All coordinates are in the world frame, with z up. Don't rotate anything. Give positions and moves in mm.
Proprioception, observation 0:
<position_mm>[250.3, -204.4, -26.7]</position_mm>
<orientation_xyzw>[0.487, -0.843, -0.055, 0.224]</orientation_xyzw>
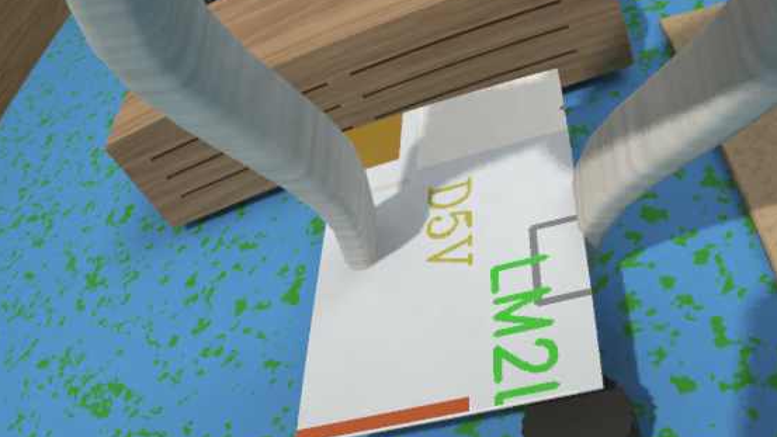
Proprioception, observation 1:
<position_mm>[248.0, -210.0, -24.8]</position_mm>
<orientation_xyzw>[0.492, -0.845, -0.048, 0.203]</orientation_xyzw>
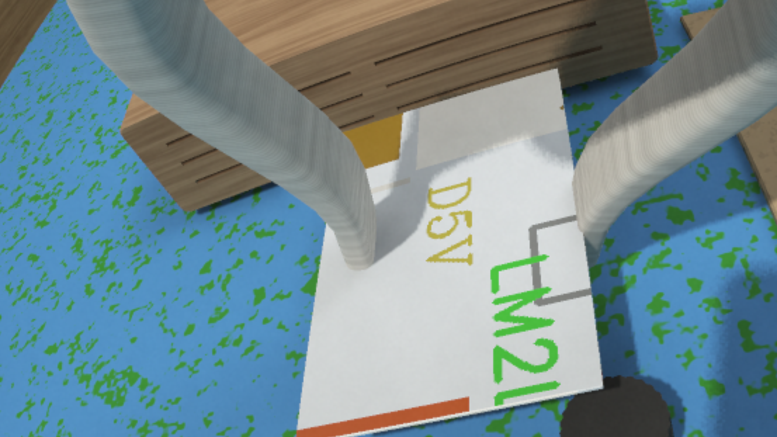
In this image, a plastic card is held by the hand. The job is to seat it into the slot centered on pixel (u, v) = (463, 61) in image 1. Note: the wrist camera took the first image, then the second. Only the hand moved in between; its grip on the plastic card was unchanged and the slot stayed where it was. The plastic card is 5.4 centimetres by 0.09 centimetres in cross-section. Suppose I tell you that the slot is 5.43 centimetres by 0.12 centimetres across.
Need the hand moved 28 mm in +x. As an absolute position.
[276.0, -210.0, -24.8]
